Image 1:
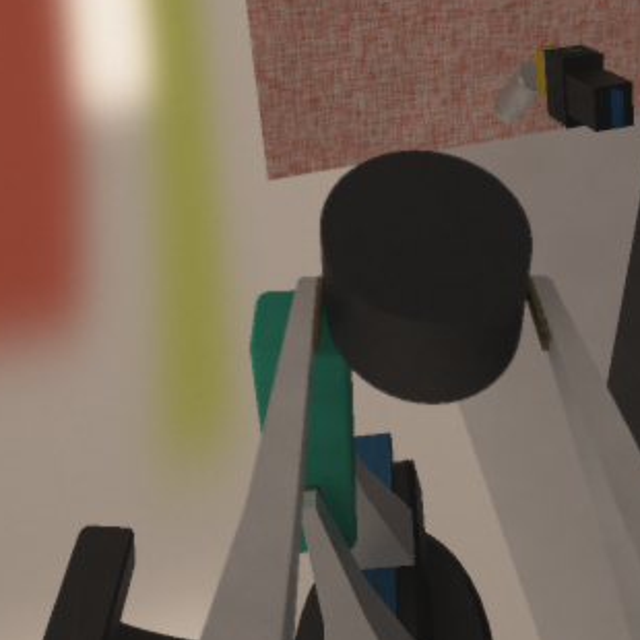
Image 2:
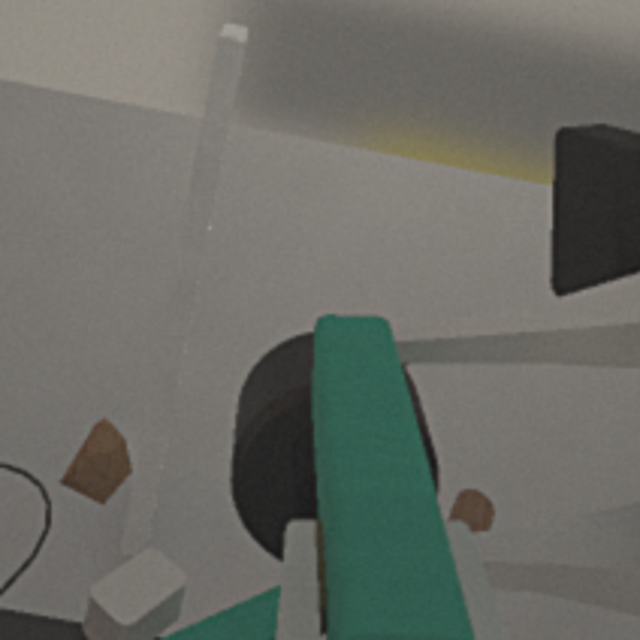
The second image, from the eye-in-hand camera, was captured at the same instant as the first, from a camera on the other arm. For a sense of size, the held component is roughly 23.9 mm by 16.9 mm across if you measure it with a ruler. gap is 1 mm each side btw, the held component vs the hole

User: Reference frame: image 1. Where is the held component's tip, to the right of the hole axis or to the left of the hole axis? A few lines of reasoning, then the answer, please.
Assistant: Tip at (301, 319), hole at (421, 307)
Gap along the axis ≈ 0.1 mm
Pushed straight in, it lands at (301, 318)
Its miss has a component of 120.1 px left
Scale that way ≈ 4.07 px/mm
Offset = 120.1 / 4.07 = 29.5 mm
=> Left
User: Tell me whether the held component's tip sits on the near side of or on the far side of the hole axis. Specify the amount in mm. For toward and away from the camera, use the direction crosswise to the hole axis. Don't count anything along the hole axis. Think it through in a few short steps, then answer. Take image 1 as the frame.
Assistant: Image 1: tip at (301, 319), hole at (421, 307)
Image 2: tip at (351, 364), hole at (339, 486)
Let g be the gap along the axis, d the offset away from image 1's camera, and s the offset to the right in image 1
s ≈ -29.5 mm
In image 1 it looks 5.4 mm out along the axis: 0.6 g - 0.79 d - 0.12 s = 5.4
In image 2 it looks 5.2 mm across the axis (right is positive): -1.0 d - 0.1 s = 5.2
Solving: g = 0.1 mm, d = -2.2 mm
=> 2.2 mm to the near side
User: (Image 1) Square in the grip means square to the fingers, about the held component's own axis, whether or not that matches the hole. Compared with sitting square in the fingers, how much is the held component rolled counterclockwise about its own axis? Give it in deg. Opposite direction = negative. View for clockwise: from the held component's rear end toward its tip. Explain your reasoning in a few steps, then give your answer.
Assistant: Across its tip, its midline runs from (256, 321) to (346, 317)
Square in the fingers, that would run from (256, 319) to (346, 319)
So it's rolled about 2° clockwise
=> -2
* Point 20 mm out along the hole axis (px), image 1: (419, 361)
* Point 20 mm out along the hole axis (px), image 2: (345, 551)
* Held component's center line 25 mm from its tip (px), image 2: (361, 430)
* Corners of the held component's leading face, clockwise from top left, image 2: (318, 316), (387, 318), (383, 412), (315, 410)
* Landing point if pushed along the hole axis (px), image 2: (351, 364)
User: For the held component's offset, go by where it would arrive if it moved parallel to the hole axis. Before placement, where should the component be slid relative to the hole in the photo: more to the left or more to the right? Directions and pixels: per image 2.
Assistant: It should be slid more to the left.
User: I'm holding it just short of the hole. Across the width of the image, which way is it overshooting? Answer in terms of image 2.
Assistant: To the right.
